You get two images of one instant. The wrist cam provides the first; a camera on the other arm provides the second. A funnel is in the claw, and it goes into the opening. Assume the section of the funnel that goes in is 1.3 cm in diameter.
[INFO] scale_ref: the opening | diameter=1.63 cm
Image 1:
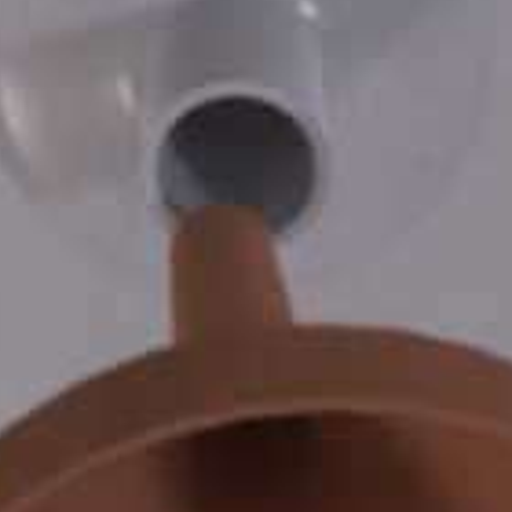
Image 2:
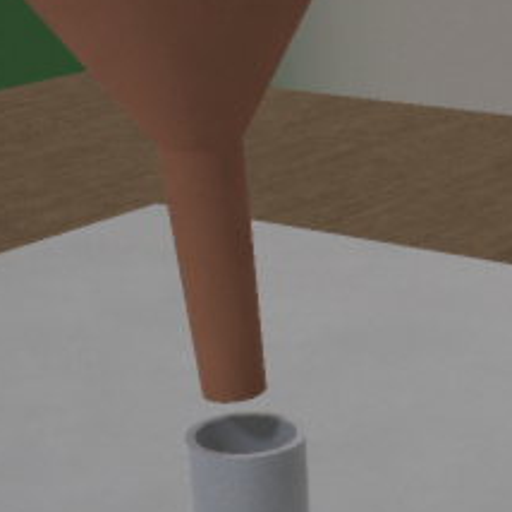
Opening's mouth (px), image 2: (245, 434)
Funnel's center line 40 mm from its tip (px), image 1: (254, 455)

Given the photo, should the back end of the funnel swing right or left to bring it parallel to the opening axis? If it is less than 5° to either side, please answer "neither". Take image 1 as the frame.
neither

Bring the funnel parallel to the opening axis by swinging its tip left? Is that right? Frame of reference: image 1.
No
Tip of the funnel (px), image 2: (234, 390)
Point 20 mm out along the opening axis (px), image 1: (237, 252)
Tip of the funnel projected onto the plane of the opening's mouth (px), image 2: (236, 418)
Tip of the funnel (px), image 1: (220, 251)
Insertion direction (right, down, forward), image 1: [0.02, -0.31, 0.95]

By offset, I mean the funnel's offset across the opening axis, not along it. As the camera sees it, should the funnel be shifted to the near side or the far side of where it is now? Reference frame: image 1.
the near side

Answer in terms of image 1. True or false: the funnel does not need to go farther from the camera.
True
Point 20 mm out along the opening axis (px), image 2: (238, 312)
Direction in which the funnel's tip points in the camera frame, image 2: [0.08, 0.89, 0.45]
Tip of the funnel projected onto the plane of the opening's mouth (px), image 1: (220, 231)
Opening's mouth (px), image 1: (236, 170)
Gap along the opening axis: 0.0048 m

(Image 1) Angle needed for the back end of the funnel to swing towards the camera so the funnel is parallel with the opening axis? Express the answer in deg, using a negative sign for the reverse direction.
0.8
